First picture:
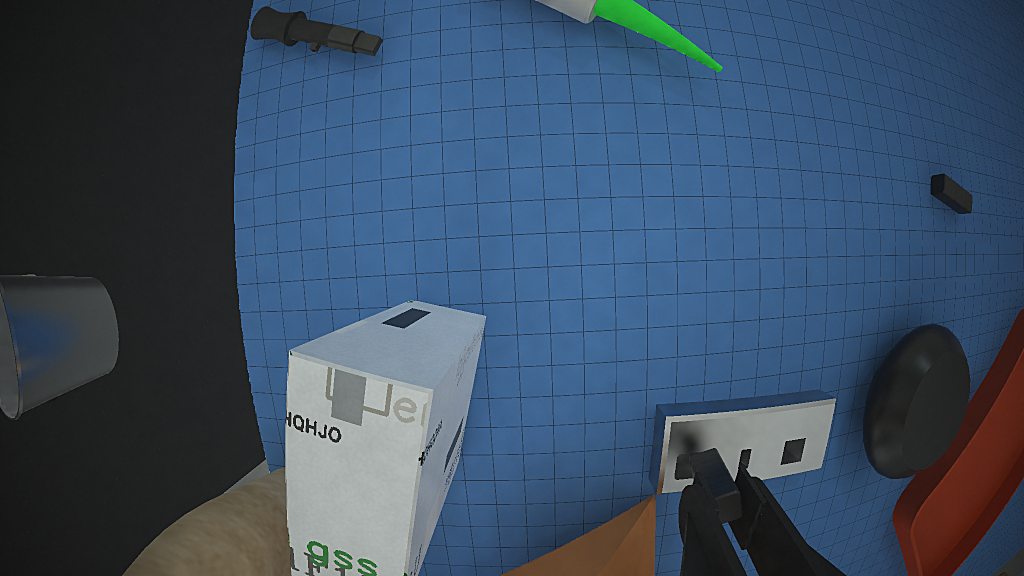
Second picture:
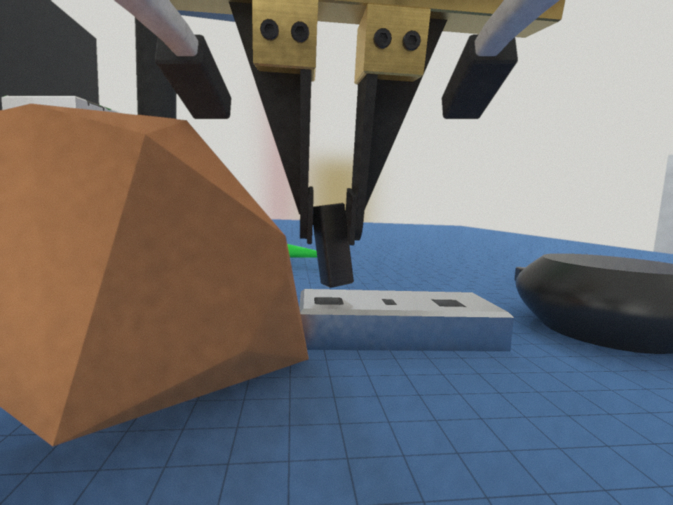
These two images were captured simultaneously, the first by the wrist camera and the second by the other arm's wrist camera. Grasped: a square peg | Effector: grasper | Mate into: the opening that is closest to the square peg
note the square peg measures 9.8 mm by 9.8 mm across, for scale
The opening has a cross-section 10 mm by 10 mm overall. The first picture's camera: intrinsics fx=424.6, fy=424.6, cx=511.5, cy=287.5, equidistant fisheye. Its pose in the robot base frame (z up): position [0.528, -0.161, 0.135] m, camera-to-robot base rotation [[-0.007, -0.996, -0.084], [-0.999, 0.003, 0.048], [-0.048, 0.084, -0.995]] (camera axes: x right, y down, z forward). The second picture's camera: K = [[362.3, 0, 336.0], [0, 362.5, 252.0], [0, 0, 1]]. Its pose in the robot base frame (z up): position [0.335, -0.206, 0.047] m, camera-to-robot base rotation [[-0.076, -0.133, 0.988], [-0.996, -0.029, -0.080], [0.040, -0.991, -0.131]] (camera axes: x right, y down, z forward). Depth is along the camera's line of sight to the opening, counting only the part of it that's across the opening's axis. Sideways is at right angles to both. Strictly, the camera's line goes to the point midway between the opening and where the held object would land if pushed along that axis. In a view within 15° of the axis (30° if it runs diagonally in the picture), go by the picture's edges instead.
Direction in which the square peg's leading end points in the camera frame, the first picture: [0.21, -0.07, 0.98]
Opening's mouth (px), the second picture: [328, 300]
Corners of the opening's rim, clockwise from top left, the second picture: [314, 296], [341, 297], [344, 305], [314, 304]
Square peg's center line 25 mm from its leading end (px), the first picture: [722, 504]
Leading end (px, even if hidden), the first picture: [704, 463]
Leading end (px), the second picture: [337, 283]
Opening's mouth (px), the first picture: [689, 466]
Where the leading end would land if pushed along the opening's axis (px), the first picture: [699, 456]
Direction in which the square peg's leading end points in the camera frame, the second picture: [0.12, 0.98, 0.13]
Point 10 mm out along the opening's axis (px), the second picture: [329, 272]
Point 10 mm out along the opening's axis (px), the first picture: [699, 480]
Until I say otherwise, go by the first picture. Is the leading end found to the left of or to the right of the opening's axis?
Right
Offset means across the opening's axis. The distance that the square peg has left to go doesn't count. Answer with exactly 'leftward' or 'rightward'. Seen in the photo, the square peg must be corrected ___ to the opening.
leftward
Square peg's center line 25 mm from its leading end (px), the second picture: [328, 213]
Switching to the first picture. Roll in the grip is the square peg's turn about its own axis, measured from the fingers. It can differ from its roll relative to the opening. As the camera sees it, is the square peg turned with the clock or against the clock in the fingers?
against
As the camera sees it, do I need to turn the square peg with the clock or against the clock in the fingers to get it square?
with
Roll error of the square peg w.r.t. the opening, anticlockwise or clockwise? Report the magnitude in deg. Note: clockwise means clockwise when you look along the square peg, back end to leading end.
Anticlockwise, 19 degrees
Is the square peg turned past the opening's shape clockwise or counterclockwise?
counterclockwise
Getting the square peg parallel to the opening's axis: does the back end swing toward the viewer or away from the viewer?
Away
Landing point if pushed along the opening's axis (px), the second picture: [336, 298]
